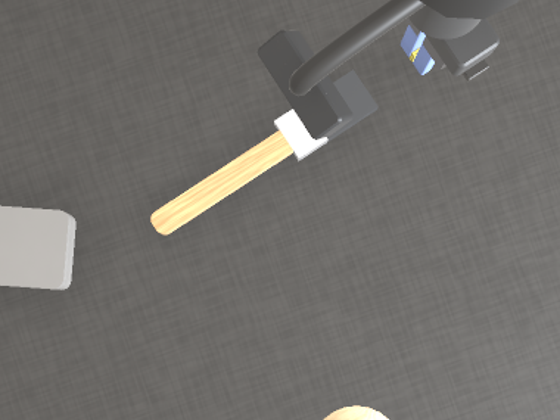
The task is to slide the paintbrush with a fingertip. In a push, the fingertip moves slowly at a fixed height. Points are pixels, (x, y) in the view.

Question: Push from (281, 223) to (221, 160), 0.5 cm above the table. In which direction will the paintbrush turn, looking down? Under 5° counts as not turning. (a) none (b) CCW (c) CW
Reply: c
